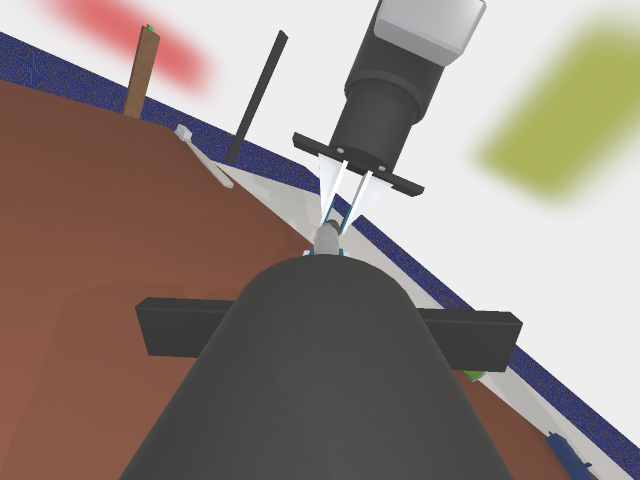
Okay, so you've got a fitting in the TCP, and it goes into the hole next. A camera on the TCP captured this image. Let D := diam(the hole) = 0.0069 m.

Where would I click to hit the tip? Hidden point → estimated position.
(327, 226)

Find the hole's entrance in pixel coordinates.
(332, 230)

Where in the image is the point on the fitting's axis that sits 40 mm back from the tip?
(326, 245)

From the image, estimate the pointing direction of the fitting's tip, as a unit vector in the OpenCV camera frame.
[0.04, -0.33, 0.94]

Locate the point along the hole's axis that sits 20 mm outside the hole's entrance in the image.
(333, 234)

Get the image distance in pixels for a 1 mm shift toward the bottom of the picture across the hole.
1.3

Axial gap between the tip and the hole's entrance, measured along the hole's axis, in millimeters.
Hard to tell from nearly end-on: probably 0 to 9 mm. A look from the side would help.

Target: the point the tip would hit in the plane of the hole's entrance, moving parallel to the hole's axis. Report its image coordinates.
(327, 226)

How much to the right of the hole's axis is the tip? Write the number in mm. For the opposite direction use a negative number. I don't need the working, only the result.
-3.8

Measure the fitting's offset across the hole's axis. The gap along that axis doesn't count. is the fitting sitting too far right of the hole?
no

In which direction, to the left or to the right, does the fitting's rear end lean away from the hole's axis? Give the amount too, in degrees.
left, 1 degree

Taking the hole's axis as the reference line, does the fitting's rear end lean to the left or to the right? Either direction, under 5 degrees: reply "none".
none

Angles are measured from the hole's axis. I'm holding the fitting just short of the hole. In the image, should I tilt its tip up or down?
Down

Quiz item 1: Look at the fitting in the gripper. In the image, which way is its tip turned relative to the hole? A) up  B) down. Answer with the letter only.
A

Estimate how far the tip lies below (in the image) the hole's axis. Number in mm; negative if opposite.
-3.1

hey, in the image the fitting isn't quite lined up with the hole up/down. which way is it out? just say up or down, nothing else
up

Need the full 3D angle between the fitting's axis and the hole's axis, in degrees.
10 degrees
